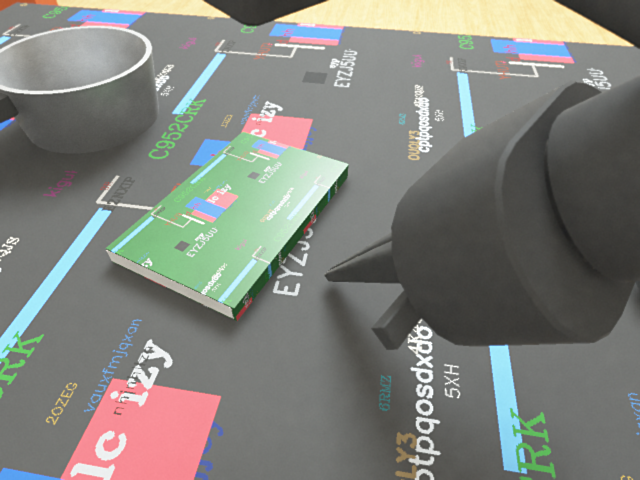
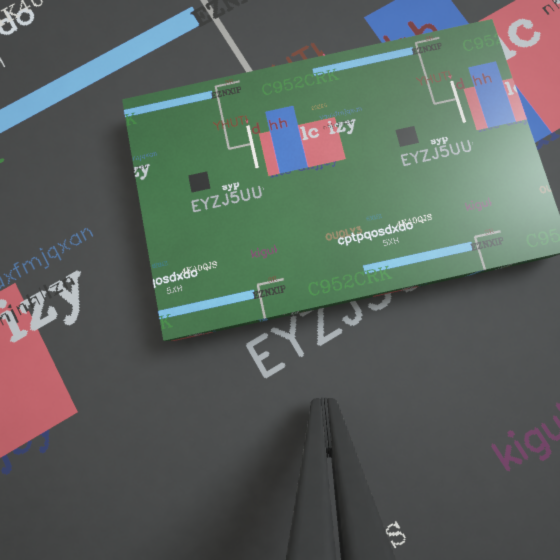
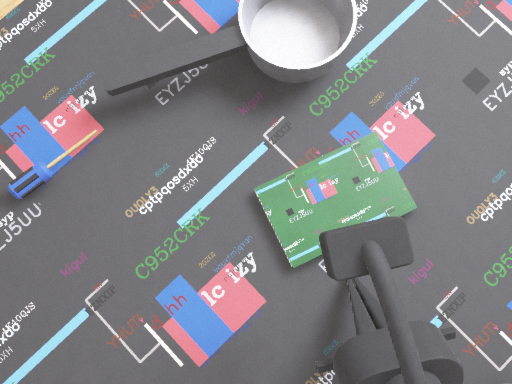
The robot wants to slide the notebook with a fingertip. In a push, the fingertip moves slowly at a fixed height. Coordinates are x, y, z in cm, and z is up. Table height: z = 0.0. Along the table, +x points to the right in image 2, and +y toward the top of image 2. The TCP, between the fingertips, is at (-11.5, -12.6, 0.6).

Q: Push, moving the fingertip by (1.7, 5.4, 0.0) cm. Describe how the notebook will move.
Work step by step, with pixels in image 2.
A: The push goes from (323, 402) to (371, 240).
In image 2, it goes mostly up.
The center of mass is at (334, 178).
The push's line passes right of the center of mass.
Pushing up, right of the center of mass, turns it counterclockwise.
Answer: It slides, and turns counterclockwise by about 10° (seen from above).

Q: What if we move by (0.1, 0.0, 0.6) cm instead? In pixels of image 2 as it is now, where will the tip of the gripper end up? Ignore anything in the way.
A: (329, 404)

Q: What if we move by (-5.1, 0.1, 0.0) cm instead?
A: (166, 398)

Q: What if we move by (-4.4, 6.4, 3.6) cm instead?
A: (162, 169)

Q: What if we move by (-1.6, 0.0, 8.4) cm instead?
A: (242, 495)
